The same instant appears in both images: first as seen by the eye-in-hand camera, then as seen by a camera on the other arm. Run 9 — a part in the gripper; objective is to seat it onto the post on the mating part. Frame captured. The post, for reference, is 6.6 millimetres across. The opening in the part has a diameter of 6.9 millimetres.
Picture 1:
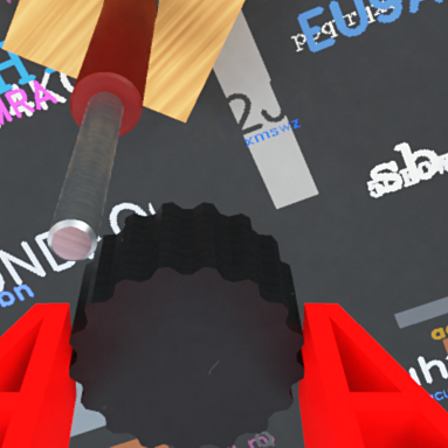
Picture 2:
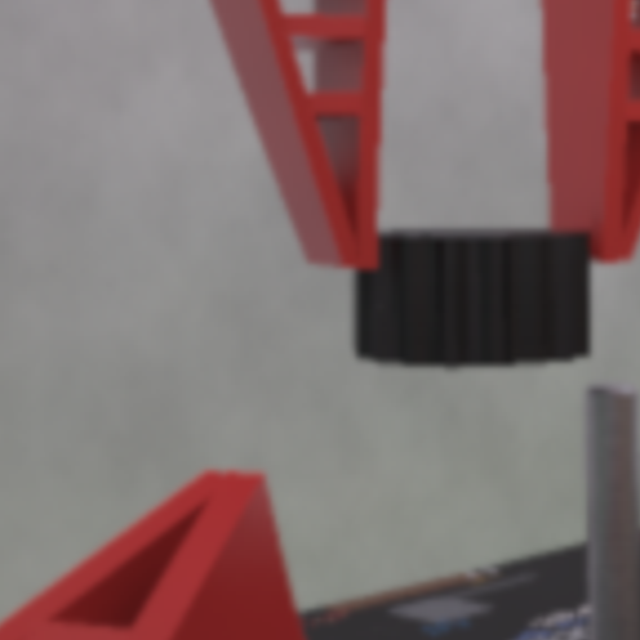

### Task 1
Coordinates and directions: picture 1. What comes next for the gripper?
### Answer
Shift the part 16 mm left and 3 mm closer to the camera. Then guide it straight on.
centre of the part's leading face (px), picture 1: (187, 292)
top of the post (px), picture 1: (71, 243)
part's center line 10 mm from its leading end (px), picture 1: (187, 342)
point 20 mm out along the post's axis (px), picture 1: (46, 343)
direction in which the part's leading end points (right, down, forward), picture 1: [0.00, -0.43, 0.90]
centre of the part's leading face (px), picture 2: (473, 354)
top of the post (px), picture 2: (612, 385)
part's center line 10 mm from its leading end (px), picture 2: (471, 267)
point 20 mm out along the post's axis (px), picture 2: (610, 212)
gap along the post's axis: 4 mm
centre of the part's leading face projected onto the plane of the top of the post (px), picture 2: (473, 387)
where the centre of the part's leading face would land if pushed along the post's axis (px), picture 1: (188, 275)

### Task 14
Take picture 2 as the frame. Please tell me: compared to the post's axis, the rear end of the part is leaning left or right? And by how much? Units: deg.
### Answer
0.0°

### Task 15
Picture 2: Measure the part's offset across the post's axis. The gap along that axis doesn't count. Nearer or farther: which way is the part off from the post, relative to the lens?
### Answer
Nearer

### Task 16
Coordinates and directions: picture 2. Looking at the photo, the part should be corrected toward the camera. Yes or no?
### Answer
No

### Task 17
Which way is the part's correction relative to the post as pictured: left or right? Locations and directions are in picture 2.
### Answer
Right
